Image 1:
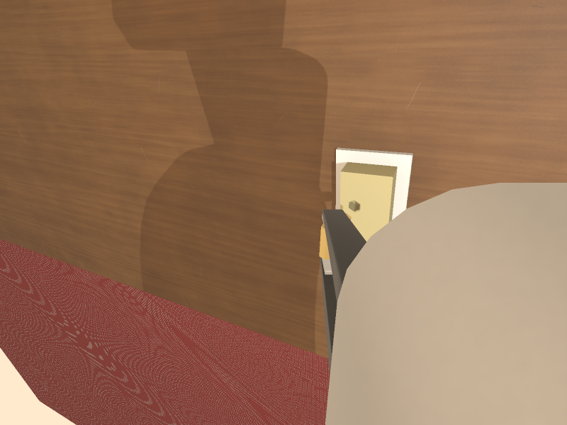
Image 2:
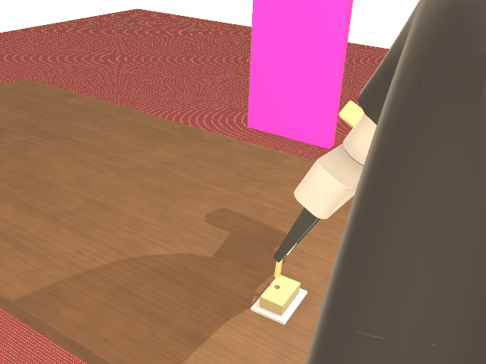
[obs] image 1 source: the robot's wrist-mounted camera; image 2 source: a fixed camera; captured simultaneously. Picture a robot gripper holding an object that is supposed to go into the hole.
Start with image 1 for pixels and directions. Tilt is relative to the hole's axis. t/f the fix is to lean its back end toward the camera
false
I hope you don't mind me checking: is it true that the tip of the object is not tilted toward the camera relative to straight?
Yes
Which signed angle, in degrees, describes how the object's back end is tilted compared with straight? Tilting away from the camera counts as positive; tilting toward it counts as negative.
-6°
